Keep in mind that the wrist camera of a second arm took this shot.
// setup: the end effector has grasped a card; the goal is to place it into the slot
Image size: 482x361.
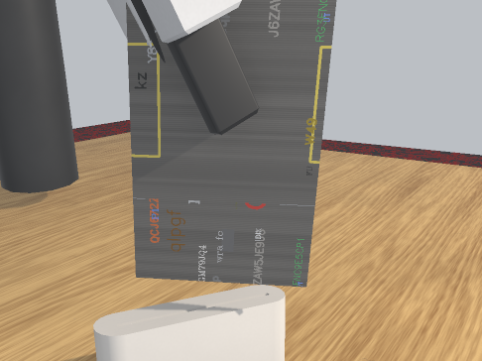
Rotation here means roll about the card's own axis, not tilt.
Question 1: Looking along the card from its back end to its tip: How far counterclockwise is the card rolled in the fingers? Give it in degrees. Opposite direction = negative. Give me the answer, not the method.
-27.7
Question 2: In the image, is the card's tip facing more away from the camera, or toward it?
Away
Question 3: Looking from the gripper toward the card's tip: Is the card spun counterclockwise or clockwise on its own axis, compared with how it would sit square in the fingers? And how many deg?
27.7° clockwise
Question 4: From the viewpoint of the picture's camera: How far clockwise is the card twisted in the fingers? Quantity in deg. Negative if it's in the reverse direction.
27.7
